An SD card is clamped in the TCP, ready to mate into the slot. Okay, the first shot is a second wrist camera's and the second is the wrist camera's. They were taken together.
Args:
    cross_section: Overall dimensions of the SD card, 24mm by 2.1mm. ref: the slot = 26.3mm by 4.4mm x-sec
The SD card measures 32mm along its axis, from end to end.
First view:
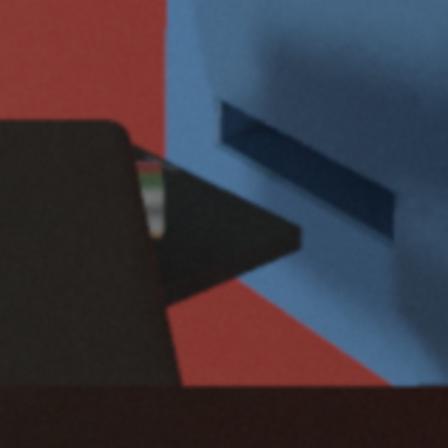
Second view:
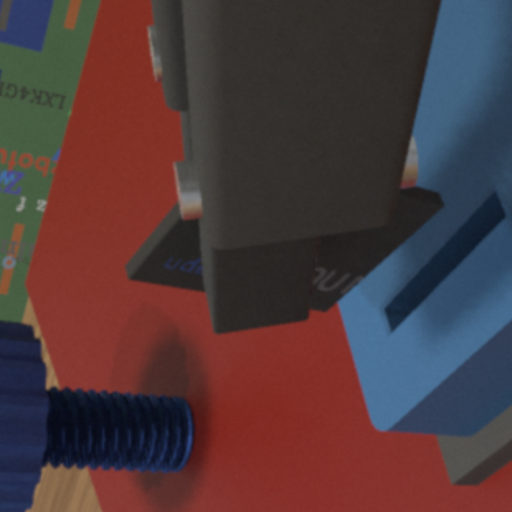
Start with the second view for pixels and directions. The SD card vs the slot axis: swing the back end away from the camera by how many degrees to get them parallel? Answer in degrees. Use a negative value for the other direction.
8

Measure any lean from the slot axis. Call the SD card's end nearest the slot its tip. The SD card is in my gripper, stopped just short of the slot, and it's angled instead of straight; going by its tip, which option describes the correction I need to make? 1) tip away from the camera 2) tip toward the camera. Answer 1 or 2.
2
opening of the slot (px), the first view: (297, 166)
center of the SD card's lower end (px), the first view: (208, 189)
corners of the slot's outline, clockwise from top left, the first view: (216, 100), (391, 194), (389, 242), (215, 142)
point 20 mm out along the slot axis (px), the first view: (107, 208)
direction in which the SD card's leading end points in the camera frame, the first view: [0.83, -0.22, 0.52]
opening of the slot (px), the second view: (437, 265)
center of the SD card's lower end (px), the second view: (380, 256)
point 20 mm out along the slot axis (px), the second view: (312, 244)
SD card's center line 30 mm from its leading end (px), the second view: (190, 214)
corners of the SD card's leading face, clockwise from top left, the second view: (322, 300), (440, 192), (445, 206), (327, 312)
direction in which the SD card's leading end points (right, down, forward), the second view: [0.80, 0.06, 0.60]
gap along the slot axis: 10 mm
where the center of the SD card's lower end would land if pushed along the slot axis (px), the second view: (438, 266)
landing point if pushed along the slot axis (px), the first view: (298, 169)

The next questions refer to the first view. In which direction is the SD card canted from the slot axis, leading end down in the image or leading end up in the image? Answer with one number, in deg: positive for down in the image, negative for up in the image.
-7

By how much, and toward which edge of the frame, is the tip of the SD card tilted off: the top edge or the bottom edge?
7° toward the top edge
